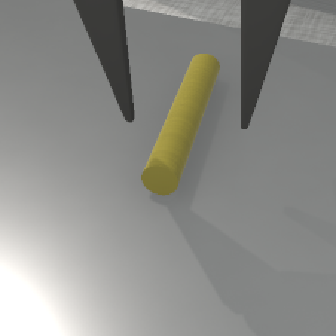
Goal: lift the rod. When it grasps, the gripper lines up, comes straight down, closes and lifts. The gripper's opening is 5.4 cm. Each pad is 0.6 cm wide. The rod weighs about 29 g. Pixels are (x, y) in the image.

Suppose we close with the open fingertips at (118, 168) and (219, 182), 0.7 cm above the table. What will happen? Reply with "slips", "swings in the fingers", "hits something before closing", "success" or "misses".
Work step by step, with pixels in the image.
Way in: clear.
The fingers overlap it by 1.2 cm from their tips.
Width at the pads: 1.8 cm
Once gripped, the pads press on it about 5° from head-on.
Weight: about 29 g
Center of mass: (185, 116), 5.0 cm horizontally from the middle of where it's gripped
The pads can hold that.
Answer: success
